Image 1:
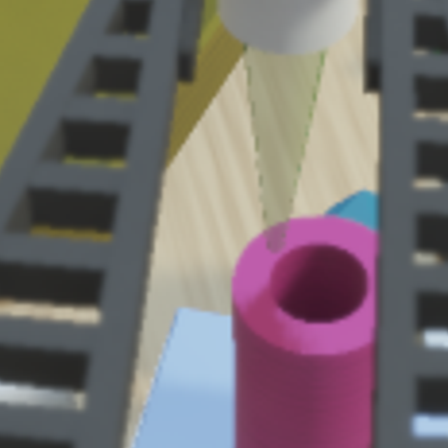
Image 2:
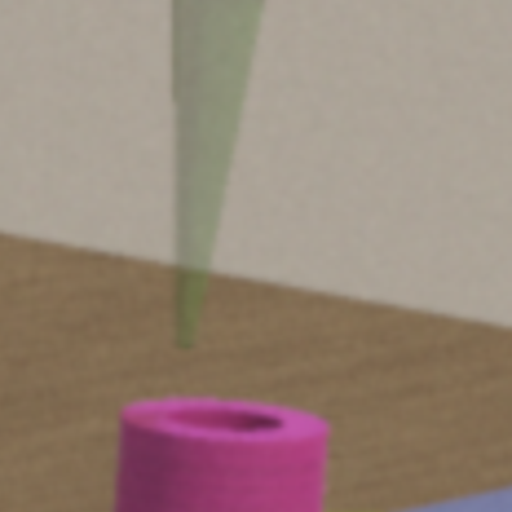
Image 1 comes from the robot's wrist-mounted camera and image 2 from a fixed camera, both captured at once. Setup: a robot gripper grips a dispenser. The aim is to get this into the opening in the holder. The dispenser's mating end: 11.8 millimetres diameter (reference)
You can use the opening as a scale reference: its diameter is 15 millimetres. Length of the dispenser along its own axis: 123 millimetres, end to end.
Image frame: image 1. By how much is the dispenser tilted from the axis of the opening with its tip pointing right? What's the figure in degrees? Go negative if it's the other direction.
-1.3
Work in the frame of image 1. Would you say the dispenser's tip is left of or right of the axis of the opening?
Left
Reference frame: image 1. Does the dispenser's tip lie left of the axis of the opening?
Yes
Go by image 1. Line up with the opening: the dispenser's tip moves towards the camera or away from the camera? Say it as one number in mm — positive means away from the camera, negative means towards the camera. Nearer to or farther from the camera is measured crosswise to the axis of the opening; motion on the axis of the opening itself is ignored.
0
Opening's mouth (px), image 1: x=319, y=282
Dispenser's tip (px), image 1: x=274, y=246
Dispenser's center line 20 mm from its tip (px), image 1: x=279, y=155
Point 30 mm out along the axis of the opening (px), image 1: x=326, y=149
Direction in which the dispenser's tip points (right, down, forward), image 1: [0.03, 0.79, 0.62]
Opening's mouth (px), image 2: x=224, y=419
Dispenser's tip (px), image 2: x=184, y=345
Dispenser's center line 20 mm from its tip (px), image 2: x=199, y=189
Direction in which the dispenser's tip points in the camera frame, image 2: [-0.11, 0.98, 0.14]
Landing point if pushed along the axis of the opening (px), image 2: x=179, y=411
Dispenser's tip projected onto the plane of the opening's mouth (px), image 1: x=273, y=281
